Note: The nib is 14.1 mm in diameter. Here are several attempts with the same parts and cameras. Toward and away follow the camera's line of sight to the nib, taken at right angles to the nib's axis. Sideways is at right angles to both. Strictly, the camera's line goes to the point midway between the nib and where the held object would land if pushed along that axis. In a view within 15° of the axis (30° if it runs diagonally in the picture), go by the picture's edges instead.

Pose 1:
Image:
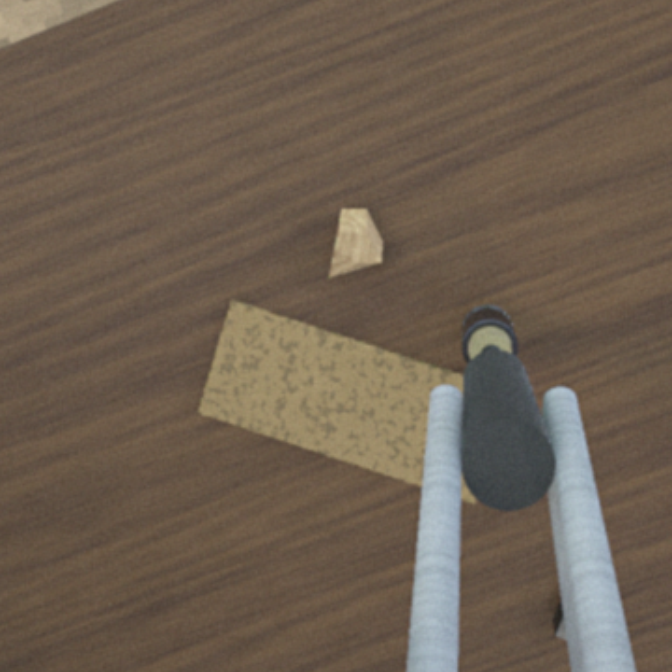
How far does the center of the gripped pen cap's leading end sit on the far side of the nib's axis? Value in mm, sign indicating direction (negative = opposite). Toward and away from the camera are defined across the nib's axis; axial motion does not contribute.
0.0
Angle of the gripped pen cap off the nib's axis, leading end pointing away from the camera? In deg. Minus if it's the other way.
0

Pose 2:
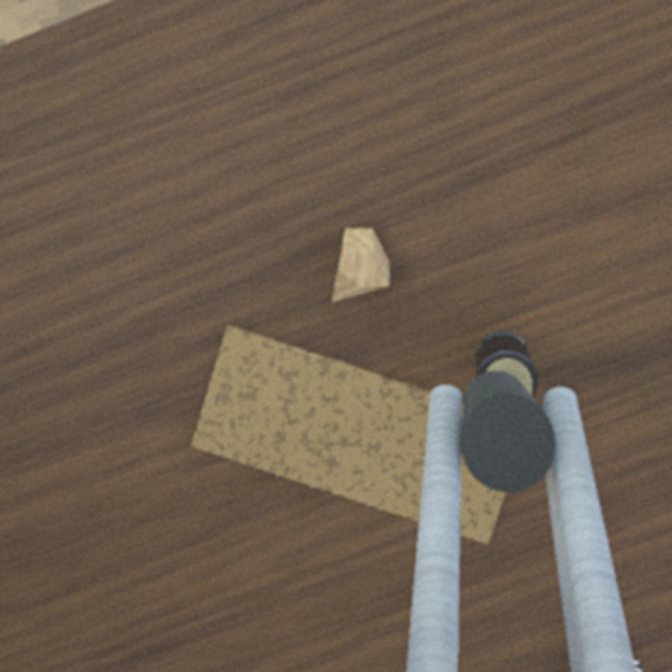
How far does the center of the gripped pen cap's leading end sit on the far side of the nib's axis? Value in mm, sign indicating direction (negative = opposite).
-1.3
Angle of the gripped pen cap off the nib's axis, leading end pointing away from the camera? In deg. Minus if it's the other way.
11

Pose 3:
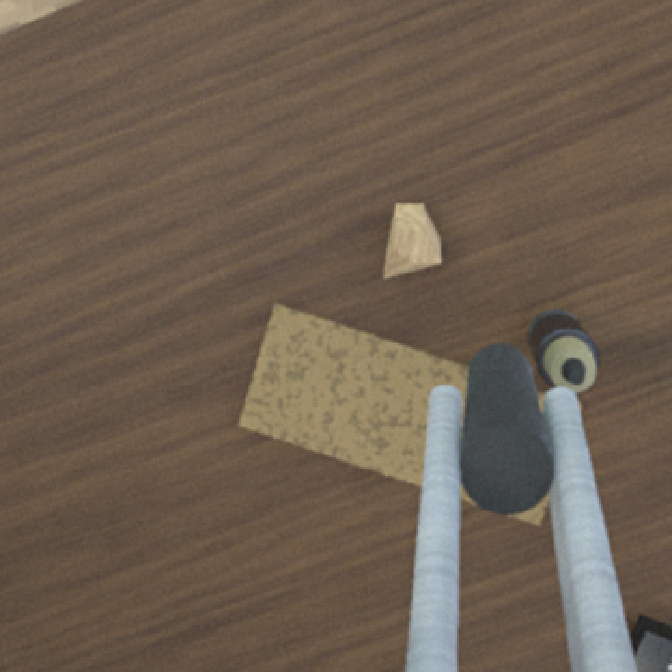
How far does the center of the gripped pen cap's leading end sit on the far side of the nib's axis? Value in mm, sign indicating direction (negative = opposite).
-7.2
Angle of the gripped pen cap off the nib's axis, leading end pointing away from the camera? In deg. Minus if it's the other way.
-1

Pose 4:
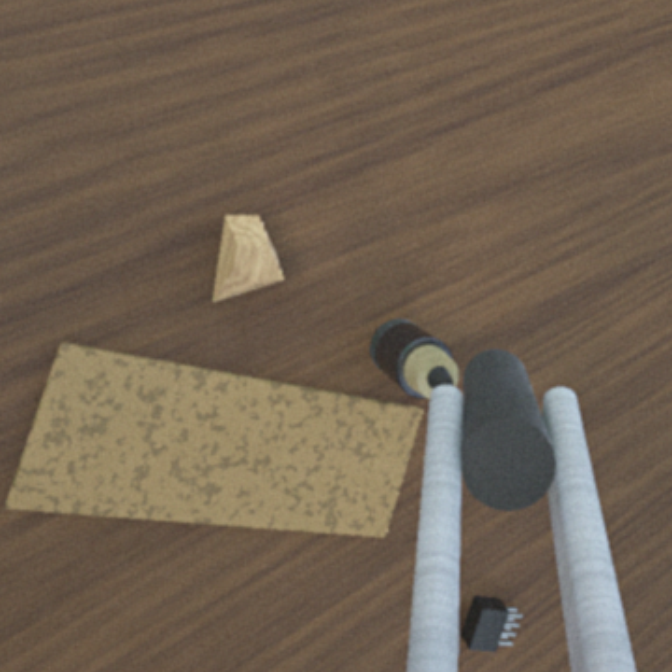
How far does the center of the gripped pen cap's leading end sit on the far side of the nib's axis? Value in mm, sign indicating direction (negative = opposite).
6.4
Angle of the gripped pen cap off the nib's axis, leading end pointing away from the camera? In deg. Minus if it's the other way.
22

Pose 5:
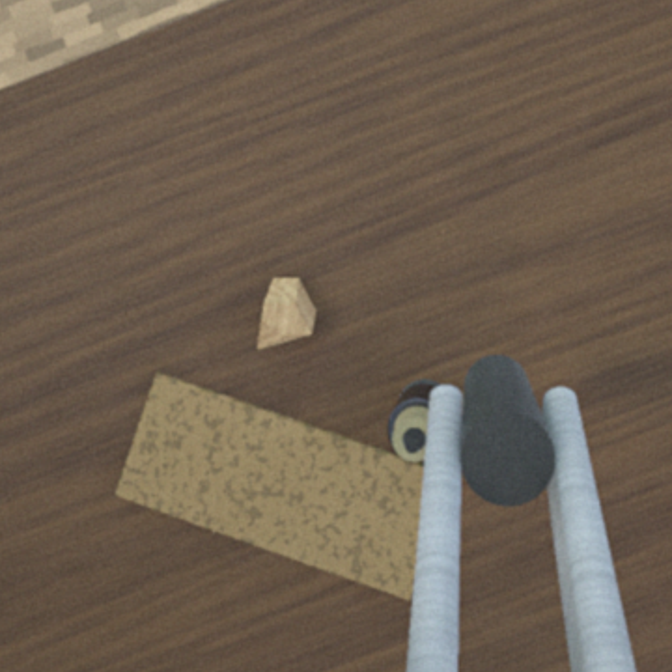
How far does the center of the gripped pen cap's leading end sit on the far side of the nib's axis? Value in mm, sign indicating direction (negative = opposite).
-20.8
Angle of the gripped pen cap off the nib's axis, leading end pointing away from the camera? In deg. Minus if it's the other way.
-2
